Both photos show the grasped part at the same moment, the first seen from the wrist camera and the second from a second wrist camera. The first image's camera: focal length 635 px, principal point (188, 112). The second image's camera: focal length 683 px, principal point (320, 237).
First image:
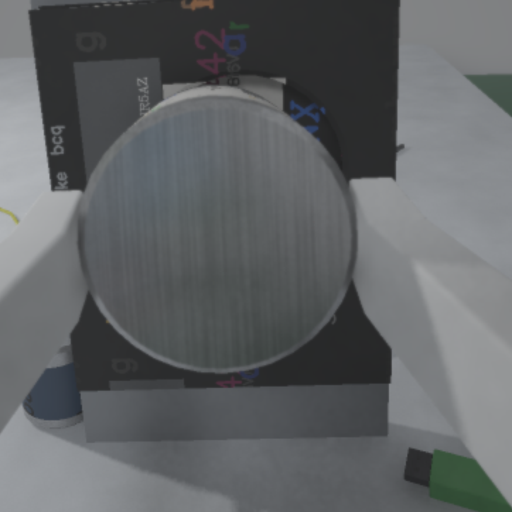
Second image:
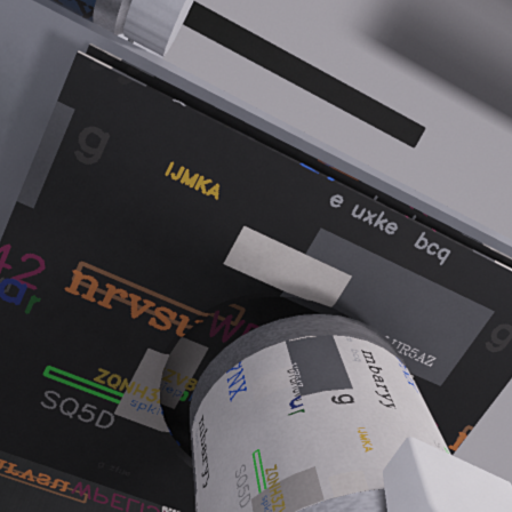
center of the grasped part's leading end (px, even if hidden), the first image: (215, 177)
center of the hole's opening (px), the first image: (242, 172)
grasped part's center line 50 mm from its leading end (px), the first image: (216, 214)
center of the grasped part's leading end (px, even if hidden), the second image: (300, 400)
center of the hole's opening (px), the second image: (276, 399)
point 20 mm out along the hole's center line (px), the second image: (277, 445)
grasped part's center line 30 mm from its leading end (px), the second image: (324, 485)
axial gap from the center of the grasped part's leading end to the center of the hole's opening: 10 mm
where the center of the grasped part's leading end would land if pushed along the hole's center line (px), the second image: (299, 379)
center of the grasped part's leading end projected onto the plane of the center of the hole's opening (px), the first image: (215, 167)
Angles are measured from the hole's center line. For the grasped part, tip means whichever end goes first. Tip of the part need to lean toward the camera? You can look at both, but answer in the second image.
No
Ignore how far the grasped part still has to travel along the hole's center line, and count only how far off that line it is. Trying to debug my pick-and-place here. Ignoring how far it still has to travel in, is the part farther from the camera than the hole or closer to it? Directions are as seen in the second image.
Closer
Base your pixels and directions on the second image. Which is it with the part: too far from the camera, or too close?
Too close to the camera, 7 mm.
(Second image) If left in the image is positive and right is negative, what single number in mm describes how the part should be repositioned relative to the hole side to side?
+7 mm
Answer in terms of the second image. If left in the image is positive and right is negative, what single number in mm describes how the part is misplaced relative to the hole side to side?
-7 mm
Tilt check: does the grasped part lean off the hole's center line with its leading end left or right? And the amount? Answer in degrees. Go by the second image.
left, 8 deg
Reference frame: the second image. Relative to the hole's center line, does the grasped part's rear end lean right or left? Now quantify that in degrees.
right, 8 deg
